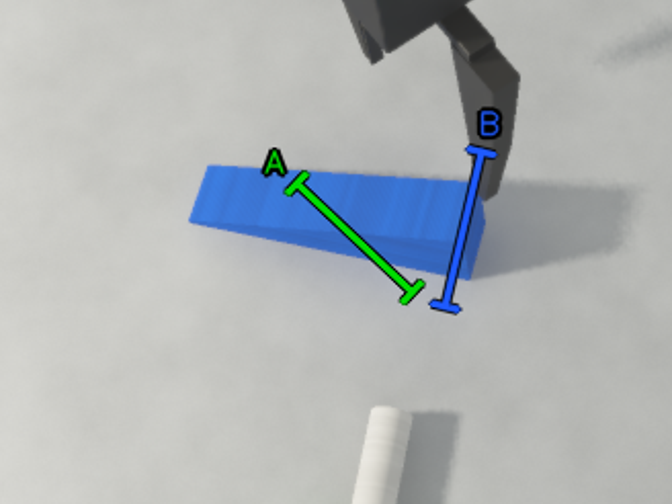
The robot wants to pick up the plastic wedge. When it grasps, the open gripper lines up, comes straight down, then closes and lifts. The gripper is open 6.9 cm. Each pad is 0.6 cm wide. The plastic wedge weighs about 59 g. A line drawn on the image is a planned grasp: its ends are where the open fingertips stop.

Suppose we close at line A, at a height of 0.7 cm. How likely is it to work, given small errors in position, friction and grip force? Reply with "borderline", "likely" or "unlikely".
unlikely
